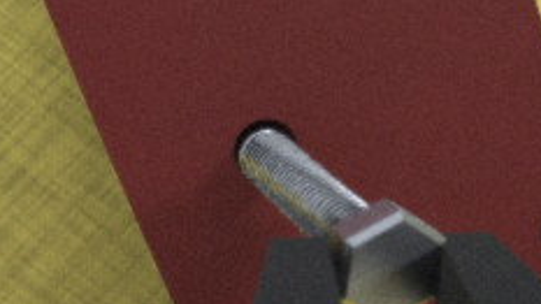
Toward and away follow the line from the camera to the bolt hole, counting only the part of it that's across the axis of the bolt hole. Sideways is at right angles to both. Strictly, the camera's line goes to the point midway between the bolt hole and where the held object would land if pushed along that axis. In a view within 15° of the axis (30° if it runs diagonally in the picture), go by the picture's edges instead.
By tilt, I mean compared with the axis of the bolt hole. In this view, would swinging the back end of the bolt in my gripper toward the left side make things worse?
No

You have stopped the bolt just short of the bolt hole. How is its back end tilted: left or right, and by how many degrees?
Right, 7°

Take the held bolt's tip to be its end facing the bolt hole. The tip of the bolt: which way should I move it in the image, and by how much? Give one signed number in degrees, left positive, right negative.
-7°

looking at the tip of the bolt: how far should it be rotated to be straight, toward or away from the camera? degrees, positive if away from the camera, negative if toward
+5°

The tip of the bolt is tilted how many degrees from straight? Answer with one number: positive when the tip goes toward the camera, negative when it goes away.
+5°

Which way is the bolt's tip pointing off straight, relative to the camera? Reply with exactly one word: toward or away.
toward
